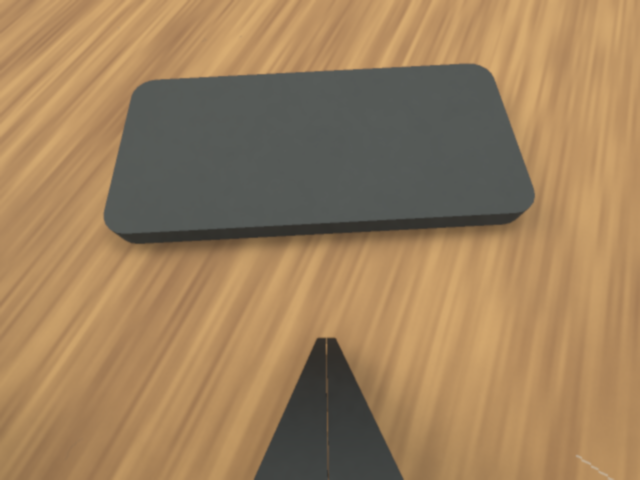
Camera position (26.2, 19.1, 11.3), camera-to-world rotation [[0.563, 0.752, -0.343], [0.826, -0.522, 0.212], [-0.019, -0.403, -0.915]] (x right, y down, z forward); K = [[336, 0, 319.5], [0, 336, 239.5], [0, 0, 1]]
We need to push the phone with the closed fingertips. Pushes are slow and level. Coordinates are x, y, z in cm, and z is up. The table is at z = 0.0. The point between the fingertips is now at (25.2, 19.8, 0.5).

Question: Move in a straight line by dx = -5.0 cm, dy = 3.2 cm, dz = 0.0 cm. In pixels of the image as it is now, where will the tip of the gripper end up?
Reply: (320, 180)

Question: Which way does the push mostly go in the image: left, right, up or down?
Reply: up

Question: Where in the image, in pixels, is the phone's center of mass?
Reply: (316, 146)

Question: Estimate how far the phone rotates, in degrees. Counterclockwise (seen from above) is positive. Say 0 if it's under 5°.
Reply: 0

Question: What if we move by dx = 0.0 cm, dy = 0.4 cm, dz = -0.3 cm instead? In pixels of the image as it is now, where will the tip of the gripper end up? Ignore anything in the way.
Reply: (335, 338)

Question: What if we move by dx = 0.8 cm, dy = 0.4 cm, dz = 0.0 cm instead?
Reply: (352, 360)

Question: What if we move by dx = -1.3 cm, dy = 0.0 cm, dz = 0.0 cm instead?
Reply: (303, 307)
